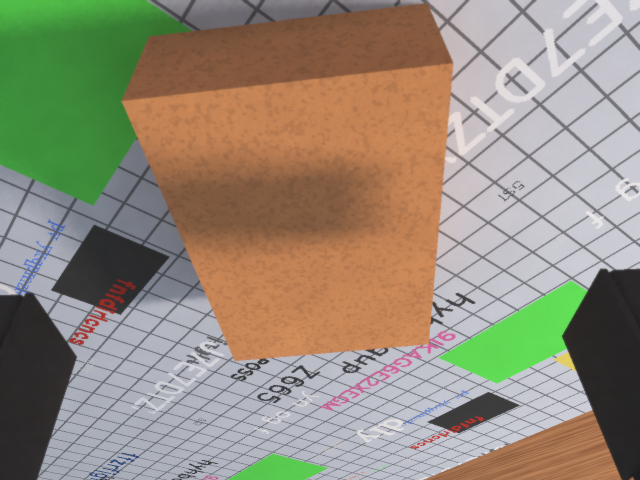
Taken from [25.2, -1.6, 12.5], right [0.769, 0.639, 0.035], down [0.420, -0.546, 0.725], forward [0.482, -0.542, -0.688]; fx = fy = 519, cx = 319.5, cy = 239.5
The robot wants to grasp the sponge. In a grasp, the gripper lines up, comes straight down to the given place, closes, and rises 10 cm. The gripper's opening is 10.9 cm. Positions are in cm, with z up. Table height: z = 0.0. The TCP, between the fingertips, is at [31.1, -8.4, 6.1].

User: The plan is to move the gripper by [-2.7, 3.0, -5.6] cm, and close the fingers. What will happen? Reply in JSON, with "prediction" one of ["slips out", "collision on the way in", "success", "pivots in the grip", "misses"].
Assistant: {"prediction": "success"}
